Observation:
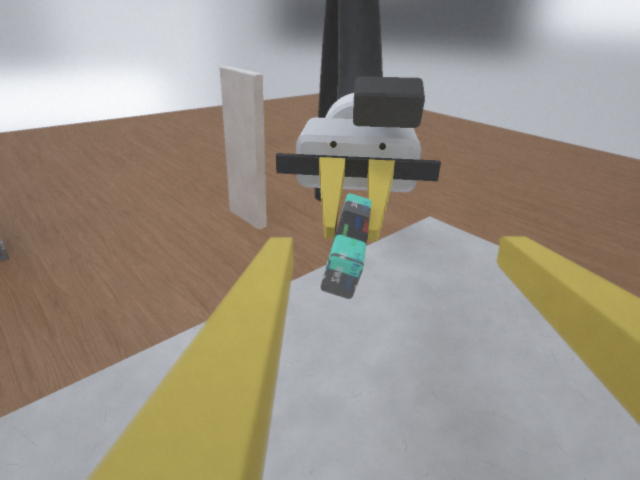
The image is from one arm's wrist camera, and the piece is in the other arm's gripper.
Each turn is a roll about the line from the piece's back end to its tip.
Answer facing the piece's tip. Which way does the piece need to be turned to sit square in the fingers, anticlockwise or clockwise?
Anticlockwise

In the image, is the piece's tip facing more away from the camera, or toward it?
Toward

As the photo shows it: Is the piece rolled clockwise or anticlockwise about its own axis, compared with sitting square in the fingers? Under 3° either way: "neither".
Clockwise
